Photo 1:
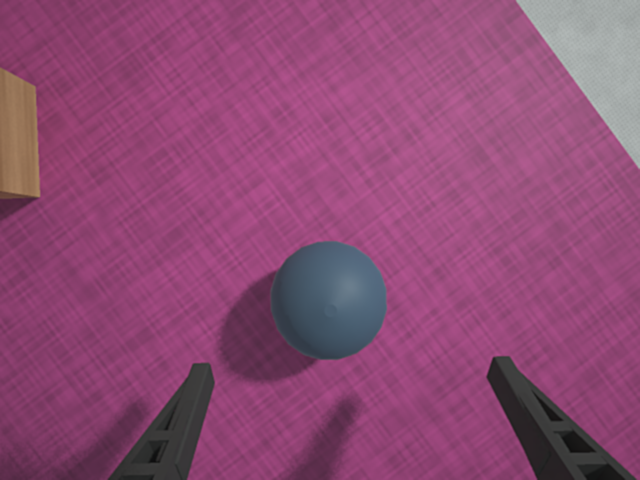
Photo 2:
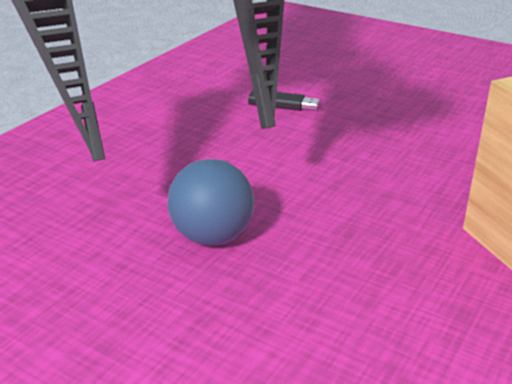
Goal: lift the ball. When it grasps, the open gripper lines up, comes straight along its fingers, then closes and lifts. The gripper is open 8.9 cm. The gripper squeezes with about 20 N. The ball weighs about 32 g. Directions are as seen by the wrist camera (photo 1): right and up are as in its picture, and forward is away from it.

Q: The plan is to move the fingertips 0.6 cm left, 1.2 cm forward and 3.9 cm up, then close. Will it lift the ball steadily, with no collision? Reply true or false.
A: false

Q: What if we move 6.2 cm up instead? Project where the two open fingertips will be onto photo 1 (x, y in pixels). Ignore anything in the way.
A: [213, 180] and [488, 175]

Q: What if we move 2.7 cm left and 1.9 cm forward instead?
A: [157, 353] and [393, 348]

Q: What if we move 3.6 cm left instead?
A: [103, 371] and [378, 365]
